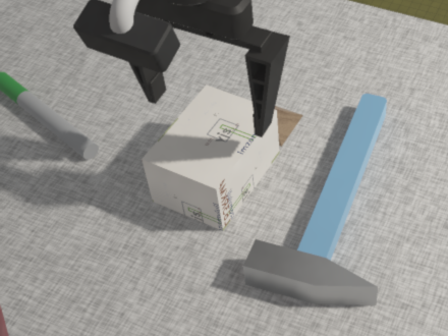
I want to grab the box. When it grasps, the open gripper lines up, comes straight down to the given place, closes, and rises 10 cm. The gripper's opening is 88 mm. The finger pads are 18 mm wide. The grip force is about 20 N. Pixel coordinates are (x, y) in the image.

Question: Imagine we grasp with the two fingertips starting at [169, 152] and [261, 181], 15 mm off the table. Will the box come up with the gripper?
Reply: Yes
